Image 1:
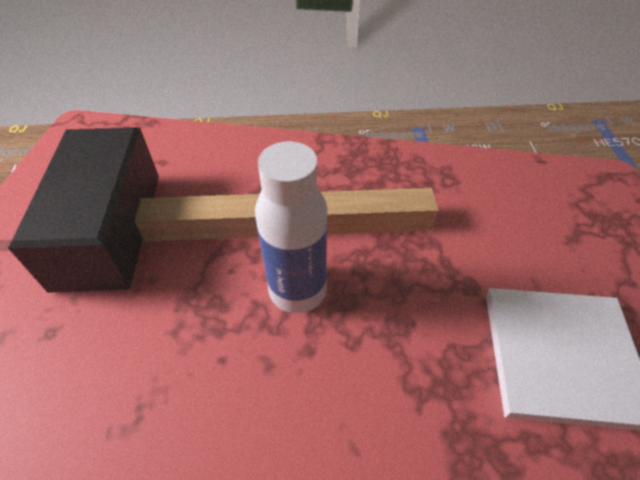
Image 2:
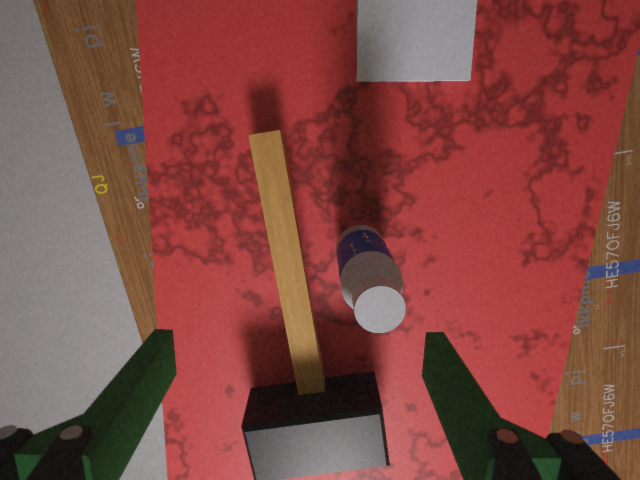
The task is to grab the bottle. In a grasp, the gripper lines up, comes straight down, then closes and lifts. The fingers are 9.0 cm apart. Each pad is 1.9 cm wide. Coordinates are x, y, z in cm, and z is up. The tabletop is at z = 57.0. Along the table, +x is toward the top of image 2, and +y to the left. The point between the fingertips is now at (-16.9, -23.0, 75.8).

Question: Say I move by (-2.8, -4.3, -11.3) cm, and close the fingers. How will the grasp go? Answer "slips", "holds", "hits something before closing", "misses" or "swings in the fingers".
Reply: holds

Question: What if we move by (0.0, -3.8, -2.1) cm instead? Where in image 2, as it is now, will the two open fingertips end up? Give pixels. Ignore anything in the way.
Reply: (285, 324) and (504, 326)

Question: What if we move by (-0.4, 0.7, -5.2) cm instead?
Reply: (195, 302) and (382, 304)

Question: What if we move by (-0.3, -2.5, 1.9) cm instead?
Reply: (234, 391) and (514, 393)

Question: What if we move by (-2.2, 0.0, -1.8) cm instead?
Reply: (193, 375) and (409, 377)
